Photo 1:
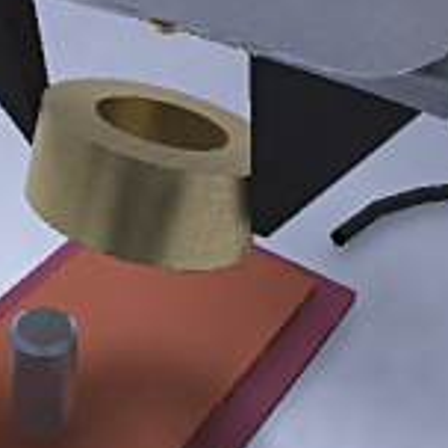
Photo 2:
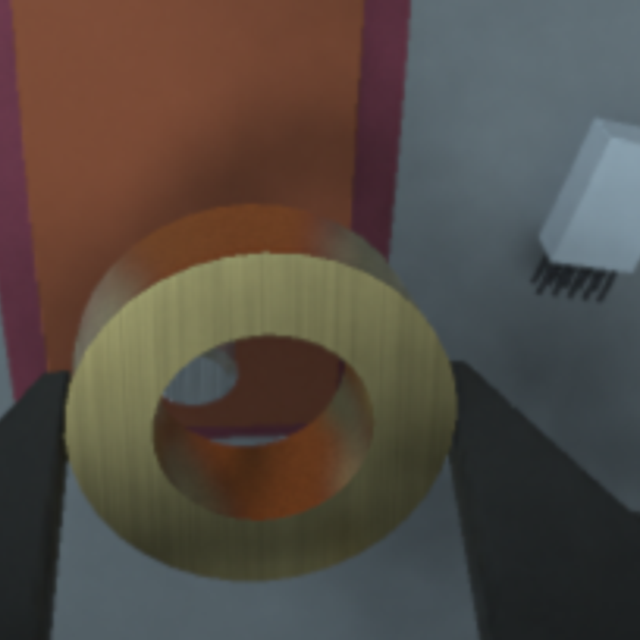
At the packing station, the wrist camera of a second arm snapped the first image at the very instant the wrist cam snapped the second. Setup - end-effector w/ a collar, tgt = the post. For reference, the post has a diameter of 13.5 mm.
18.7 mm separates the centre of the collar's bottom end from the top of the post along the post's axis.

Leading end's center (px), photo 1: (139, 210)
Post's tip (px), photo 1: (43, 325)
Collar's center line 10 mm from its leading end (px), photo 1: (152, 163)
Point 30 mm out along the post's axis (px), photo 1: (41, 200)
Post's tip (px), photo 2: (193, 381)
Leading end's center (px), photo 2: (249, 364)
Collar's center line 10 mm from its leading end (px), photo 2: (256, 399)
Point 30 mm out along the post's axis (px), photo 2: (196, 528)
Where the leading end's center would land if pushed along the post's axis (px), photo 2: (242, 278)
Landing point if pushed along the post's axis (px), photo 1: (134, 284)

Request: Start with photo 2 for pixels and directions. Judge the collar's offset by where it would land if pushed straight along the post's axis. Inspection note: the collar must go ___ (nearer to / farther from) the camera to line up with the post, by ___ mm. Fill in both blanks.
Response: Farther from, 20.4 mm

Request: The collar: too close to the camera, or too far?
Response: Too close

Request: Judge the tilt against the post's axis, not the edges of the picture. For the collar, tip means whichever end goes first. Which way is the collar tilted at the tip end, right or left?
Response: Left

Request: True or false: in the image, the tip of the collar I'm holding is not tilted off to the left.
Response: False

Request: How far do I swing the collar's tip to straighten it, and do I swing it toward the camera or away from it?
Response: 16°, toward the camera

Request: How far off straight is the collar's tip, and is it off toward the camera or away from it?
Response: 16°, away from the camera

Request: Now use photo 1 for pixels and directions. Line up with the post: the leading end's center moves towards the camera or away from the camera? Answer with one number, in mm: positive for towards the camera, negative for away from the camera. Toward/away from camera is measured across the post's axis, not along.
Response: 12.8

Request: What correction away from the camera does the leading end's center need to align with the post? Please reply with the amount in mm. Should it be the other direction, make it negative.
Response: -12.8
